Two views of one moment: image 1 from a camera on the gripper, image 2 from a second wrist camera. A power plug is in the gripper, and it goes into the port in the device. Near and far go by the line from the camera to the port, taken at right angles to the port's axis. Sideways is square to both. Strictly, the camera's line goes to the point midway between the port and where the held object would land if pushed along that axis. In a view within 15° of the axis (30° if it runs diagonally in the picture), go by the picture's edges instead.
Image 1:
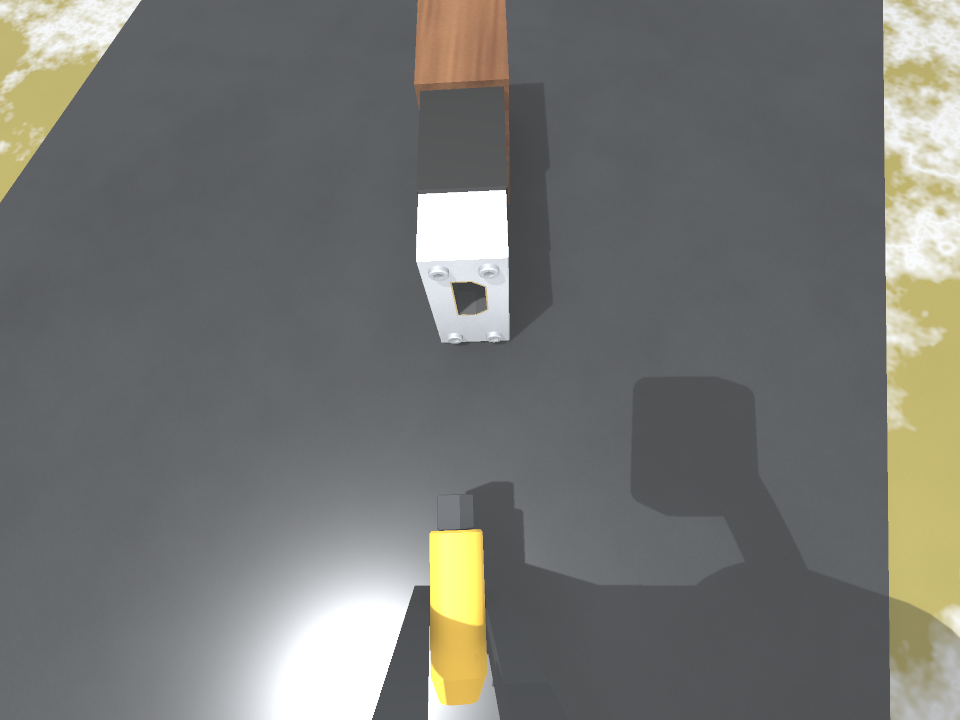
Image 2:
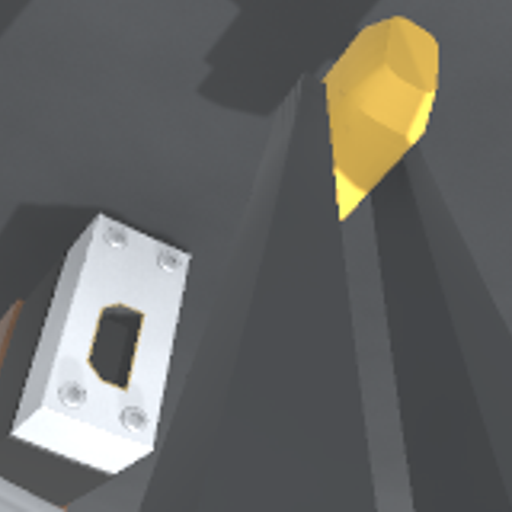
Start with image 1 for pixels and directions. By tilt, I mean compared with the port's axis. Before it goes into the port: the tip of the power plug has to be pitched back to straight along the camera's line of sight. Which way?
Away from the lens

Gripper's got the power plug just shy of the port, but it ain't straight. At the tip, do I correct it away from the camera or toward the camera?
Away

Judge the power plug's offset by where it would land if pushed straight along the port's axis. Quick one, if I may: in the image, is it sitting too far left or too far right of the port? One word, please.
left

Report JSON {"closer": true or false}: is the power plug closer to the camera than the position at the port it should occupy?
{"closer": false}
